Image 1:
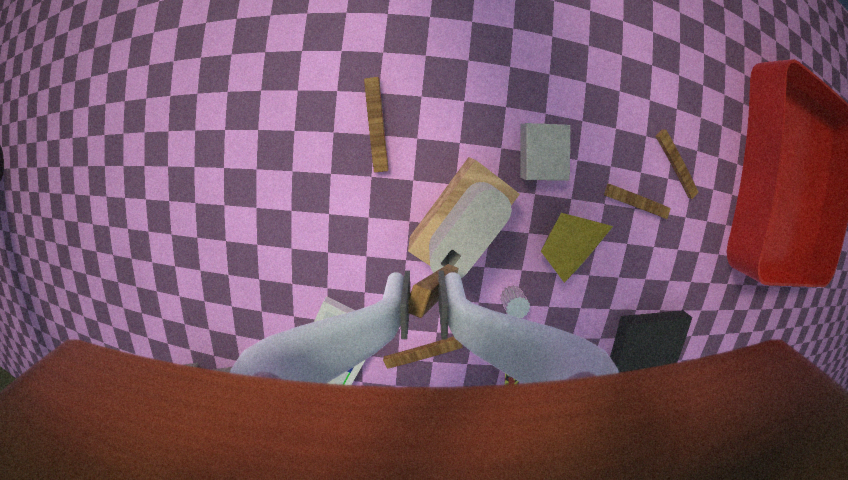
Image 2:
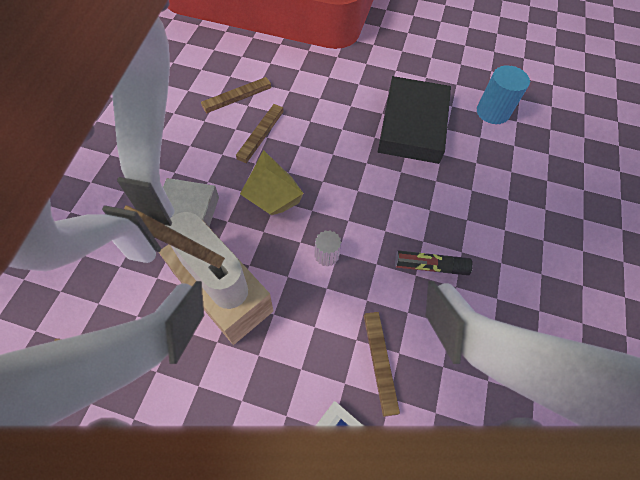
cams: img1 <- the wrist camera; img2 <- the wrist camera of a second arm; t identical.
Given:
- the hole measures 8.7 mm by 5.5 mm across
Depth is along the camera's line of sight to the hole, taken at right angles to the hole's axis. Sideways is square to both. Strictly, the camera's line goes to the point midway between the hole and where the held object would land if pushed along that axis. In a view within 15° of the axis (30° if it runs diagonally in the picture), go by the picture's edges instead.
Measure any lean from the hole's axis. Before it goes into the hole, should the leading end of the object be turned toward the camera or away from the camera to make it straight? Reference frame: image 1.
toward

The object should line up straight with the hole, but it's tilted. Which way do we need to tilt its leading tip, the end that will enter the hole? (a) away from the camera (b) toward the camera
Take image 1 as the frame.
b

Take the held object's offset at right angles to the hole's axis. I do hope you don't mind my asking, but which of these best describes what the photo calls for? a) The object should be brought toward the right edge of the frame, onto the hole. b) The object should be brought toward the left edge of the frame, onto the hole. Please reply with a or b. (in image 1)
a

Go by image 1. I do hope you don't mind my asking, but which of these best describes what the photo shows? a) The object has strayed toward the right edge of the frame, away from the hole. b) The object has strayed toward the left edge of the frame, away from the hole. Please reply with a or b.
b

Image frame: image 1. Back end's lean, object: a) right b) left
b

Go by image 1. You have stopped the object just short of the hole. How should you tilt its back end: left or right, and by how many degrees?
Right, 10°

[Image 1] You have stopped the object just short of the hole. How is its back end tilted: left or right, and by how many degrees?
Left, 10°

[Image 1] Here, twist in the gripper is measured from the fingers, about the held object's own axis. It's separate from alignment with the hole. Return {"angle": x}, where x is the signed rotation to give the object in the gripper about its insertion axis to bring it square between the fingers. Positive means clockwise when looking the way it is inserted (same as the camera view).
{"angle": -19}

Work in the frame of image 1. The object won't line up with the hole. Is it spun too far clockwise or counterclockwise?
It's spun 18° too far counterclockwise.

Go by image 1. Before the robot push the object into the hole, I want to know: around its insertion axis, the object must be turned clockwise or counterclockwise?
Clockwise

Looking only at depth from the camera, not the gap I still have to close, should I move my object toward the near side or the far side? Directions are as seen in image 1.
Toward the near side.
